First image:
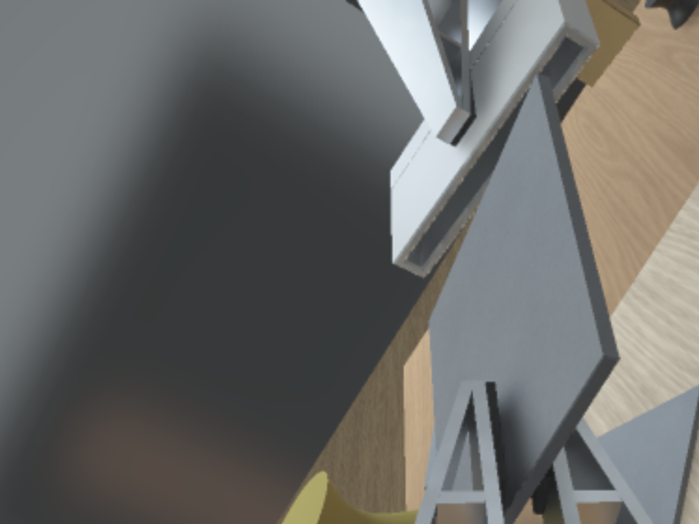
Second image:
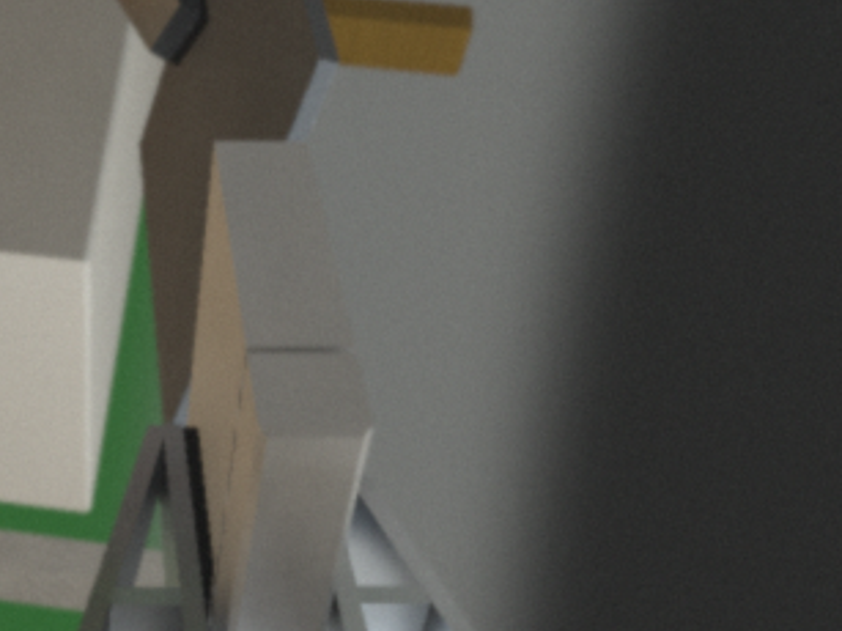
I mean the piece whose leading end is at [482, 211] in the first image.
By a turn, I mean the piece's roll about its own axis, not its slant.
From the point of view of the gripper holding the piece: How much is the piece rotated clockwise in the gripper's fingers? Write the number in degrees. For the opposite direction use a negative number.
+17
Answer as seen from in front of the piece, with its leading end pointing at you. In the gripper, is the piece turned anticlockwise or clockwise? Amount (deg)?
Anticlockwise, 17°
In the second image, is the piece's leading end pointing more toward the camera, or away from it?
Toward
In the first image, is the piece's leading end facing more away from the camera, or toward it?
Away
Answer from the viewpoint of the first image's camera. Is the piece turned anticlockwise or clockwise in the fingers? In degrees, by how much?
Clockwise, 17°
